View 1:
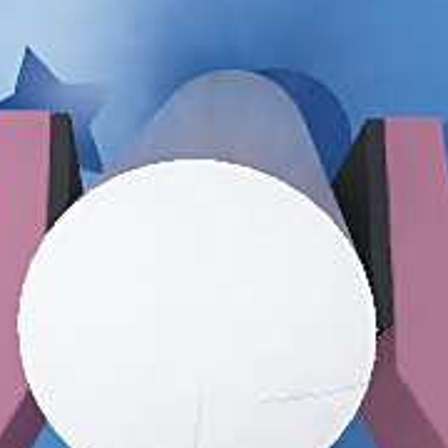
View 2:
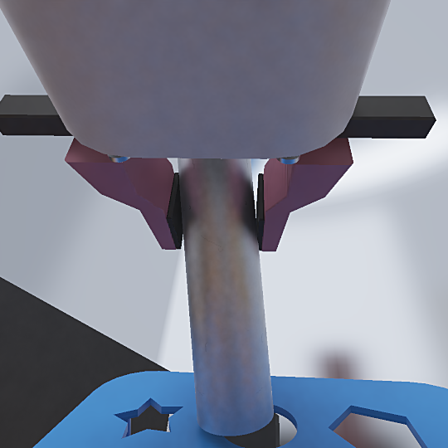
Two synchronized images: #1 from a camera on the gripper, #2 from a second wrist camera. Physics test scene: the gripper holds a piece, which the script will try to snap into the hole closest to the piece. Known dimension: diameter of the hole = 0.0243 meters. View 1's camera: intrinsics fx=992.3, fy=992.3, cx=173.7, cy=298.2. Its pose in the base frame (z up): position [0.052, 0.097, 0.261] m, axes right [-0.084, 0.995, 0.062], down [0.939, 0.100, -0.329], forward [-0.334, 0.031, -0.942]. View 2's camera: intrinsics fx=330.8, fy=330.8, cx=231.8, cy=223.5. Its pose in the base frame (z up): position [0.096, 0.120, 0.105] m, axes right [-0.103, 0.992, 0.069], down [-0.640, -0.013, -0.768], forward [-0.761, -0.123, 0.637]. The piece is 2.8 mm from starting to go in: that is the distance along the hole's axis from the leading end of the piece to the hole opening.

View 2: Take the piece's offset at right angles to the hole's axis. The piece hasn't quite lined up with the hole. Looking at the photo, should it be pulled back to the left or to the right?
It should be pulled back to the right.
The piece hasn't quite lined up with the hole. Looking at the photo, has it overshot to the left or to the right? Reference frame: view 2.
It has overshot to the left.
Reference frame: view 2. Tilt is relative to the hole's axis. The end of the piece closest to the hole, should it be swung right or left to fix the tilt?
It should be swung left.
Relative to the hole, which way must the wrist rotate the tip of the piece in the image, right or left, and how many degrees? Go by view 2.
Left, 4 degrees
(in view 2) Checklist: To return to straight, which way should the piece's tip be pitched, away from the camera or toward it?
The tip should be pitched 4° away from the camera.
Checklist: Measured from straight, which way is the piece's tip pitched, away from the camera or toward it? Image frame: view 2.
The tip is pitched 4° toward the camera.
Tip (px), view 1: (229,149)
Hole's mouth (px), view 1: (273,147)
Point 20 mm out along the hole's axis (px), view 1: (286,177)
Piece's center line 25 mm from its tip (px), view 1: (224,176)
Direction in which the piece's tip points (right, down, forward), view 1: [0.08, -0.29, 0.96]
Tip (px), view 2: (235,414)
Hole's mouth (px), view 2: (257,423)
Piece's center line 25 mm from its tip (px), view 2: (228,332)
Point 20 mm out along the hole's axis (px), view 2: (257,359)
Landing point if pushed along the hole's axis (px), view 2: (235,422)
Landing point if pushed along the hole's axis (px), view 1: (228,145)
